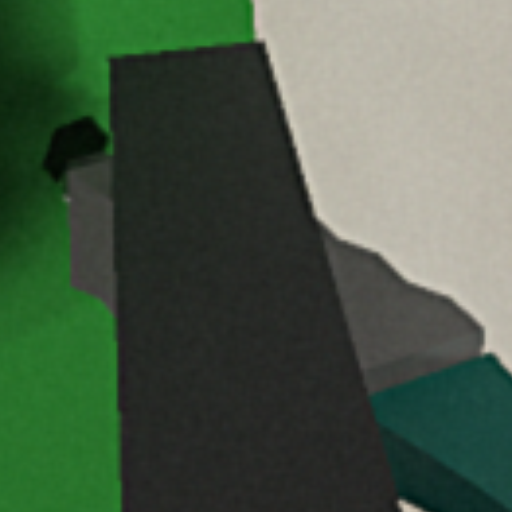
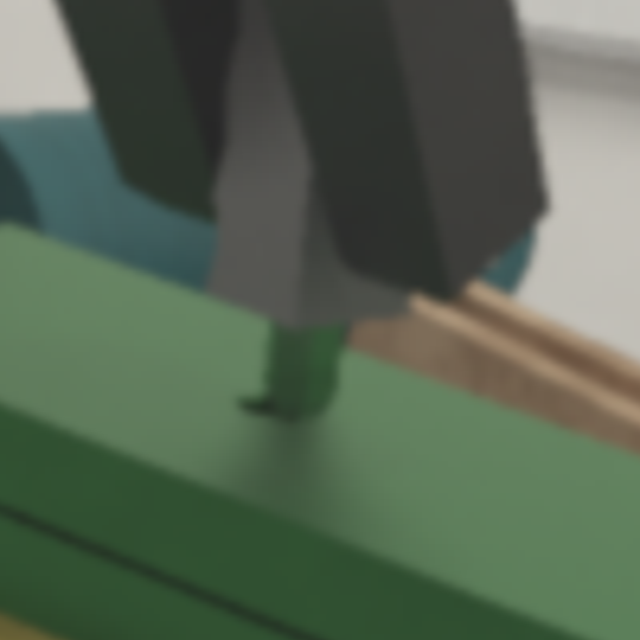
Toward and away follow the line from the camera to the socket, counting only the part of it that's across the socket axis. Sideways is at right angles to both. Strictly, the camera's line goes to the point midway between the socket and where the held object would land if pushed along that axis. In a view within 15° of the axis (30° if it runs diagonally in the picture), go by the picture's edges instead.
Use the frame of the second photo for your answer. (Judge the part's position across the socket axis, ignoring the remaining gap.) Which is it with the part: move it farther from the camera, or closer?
Move it farther from the camera, 0.9 mm.

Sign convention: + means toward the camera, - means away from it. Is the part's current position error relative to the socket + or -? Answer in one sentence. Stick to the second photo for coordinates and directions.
The error is +.

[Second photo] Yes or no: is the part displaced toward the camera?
Yes

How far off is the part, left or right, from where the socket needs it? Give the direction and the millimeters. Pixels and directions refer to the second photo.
0.9 mm right
